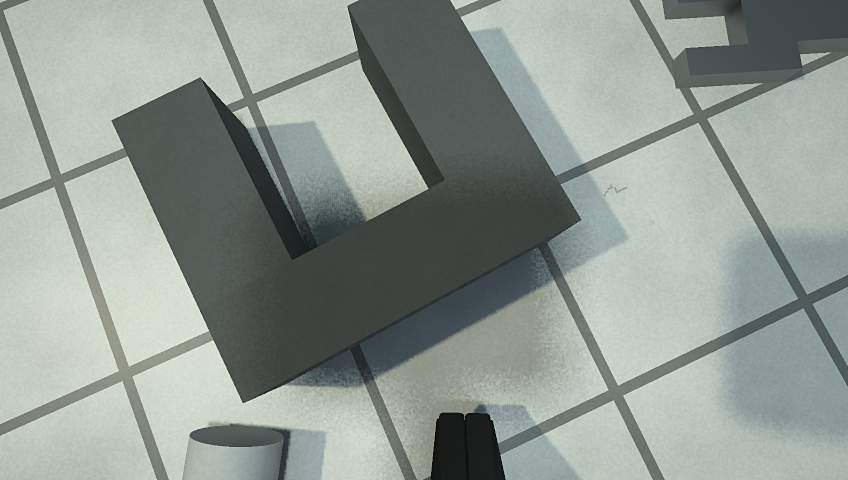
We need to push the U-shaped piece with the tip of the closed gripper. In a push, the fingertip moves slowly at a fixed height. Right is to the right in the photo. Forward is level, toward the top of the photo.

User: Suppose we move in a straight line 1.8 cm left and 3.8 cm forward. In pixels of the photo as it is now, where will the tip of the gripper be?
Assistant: [387, 260]

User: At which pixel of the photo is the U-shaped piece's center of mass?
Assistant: [361, 204]

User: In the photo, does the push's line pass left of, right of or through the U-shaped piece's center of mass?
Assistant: Through it

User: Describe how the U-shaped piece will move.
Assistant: It slides along with almost no turn.

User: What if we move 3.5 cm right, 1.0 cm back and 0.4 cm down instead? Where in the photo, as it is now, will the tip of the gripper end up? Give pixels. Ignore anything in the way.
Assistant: [610, 462]
